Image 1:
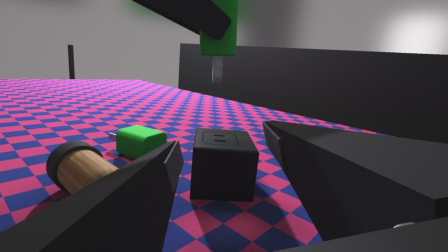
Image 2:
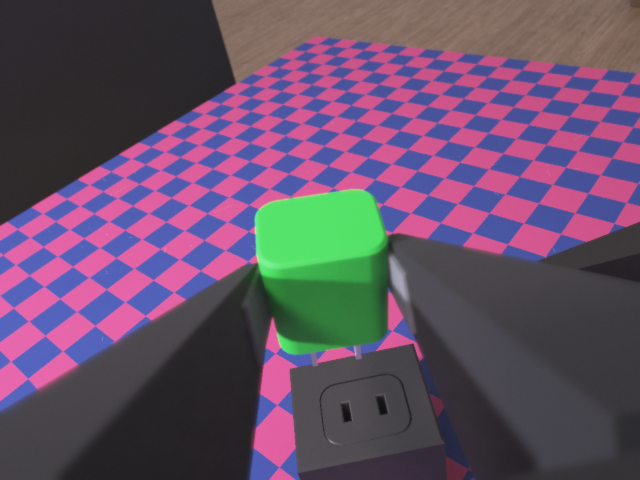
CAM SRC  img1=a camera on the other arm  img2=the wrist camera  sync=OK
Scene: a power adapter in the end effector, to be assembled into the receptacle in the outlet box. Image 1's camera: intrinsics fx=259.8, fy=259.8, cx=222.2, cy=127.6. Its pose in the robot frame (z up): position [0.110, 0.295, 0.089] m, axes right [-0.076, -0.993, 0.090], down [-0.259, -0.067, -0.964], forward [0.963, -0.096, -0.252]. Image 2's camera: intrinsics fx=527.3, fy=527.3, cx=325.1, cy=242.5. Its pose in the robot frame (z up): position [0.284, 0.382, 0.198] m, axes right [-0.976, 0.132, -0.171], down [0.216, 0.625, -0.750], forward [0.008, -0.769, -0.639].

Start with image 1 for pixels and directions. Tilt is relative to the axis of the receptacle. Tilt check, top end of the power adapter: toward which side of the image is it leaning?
Left
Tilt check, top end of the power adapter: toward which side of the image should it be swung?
Right
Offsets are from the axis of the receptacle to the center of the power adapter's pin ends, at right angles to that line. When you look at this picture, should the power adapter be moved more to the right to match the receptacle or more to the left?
right
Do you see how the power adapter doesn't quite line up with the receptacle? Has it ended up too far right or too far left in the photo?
It's ended up too far left.
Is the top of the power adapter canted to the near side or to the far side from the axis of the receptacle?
near side
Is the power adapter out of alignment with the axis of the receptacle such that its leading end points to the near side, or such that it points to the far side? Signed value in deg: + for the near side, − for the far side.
-5
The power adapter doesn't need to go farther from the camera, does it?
No, it doesn't.
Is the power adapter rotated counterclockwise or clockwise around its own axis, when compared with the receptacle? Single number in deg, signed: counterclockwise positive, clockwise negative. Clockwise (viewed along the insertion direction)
0
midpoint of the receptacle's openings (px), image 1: [220, 138]
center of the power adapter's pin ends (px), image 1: [217, 81]
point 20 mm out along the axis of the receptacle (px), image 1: [222, 110]
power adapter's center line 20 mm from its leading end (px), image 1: [217, 51]
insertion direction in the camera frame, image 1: [-0.09, 0.96, 0.25]
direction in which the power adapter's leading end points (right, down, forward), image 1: [-0.02, 0.94, 0.33]
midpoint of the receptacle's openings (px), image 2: [364, 407]
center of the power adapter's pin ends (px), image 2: [335, 354]
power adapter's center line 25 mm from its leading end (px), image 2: [328, 299]
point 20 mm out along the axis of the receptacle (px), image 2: [356, 373]
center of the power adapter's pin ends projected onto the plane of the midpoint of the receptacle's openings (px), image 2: [353, 423]
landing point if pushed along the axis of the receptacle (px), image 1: [212, 135]
